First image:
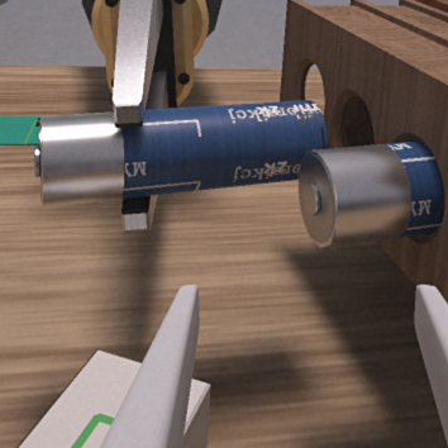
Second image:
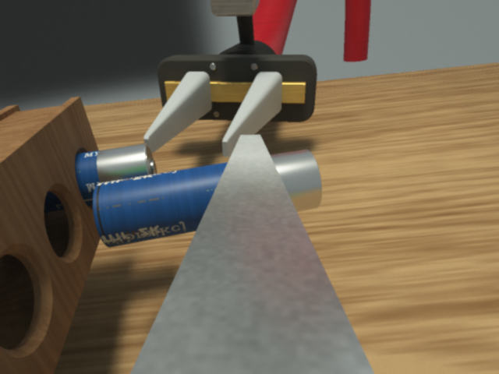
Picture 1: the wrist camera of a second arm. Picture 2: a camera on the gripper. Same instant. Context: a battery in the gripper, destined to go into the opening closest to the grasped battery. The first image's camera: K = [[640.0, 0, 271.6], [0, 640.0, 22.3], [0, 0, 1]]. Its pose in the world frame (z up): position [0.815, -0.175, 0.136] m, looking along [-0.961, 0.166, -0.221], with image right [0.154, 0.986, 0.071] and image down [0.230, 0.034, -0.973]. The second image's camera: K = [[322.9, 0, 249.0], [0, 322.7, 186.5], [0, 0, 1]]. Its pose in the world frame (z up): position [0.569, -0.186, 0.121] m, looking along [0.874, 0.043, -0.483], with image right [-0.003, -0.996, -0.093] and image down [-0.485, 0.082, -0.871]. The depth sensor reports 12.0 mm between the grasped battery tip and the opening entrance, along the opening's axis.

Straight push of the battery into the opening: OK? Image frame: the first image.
Yes. It's lined up and straight, so slide it straight in.
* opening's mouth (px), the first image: [351, 134]
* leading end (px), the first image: [312, 138]
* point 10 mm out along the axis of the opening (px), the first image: [319, 137]
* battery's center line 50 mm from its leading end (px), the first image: [126, 154]
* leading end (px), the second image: [104, 215]
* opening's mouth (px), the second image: [65, 222]
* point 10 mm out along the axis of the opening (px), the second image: [97, 216]
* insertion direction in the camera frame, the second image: [-0.98, 0.17, -0.13]
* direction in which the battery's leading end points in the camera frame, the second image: [-0.98, 0.17, -0.13]
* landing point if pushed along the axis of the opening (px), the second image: [65, 222]
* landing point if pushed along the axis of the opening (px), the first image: [352, 135]
